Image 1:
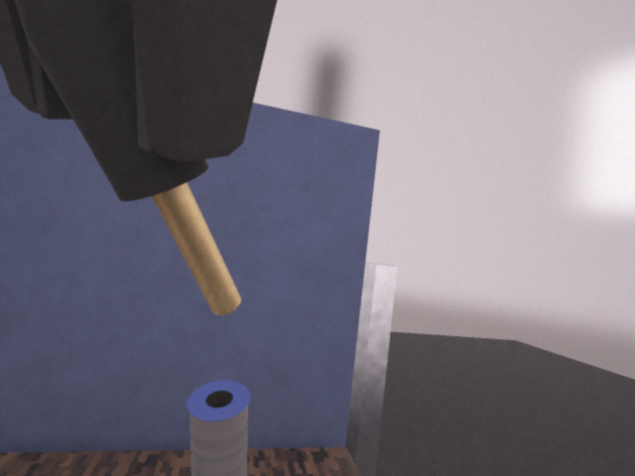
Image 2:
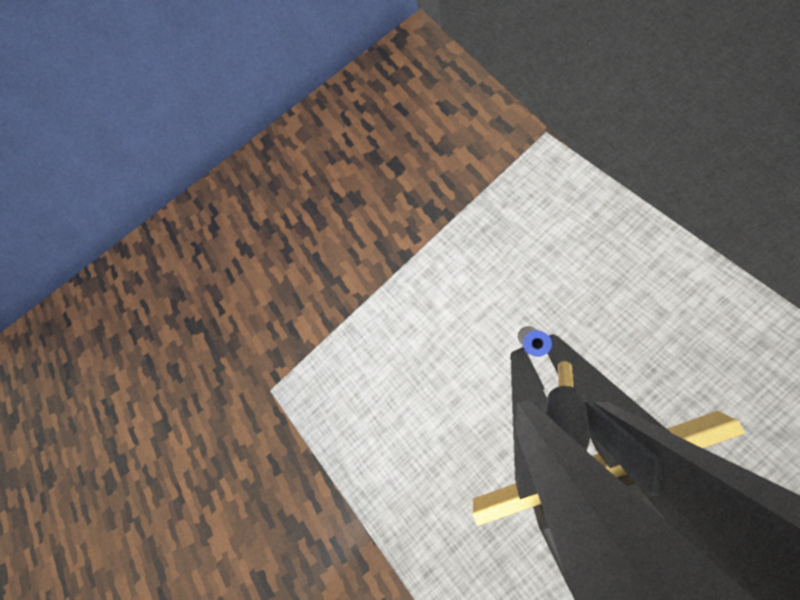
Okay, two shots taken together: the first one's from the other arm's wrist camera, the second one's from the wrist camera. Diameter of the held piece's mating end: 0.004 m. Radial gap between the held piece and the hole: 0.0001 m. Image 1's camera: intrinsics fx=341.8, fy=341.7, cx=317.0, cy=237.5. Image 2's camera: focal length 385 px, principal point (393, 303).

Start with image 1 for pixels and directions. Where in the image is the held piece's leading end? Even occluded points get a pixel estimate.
(228, 307)

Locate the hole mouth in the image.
(219, 399)

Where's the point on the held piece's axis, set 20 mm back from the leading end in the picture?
(156, 164)

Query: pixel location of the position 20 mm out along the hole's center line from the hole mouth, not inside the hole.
(218, 281)

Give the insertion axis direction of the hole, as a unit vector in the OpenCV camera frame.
[-0.06, 0.98, 0.21]

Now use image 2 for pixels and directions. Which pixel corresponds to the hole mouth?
(537, 343)

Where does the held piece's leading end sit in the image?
(564, 365)

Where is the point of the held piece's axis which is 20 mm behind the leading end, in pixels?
(566, 404)

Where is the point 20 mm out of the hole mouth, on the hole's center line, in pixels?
(547, 351)

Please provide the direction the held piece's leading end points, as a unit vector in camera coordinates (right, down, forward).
[0.35, -0.39, 0.85]

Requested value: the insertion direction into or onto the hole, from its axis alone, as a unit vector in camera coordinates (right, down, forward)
[0.20, -0.03, 0.98]

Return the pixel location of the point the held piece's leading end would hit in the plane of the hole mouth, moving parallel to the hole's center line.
(552, 356)

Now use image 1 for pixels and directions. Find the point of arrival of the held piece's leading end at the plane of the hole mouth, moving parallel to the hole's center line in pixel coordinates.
(228, 429)

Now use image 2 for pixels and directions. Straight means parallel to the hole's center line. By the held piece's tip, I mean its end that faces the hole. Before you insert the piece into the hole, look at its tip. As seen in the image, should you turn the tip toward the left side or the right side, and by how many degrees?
The left side, 10 degrees

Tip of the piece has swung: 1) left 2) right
2

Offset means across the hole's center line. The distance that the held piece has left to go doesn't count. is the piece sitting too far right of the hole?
yes

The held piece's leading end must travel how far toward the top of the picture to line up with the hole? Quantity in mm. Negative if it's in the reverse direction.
4.5

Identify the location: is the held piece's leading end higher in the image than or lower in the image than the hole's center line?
lower

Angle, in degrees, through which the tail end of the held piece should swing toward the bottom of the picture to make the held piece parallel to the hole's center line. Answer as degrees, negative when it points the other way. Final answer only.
-22
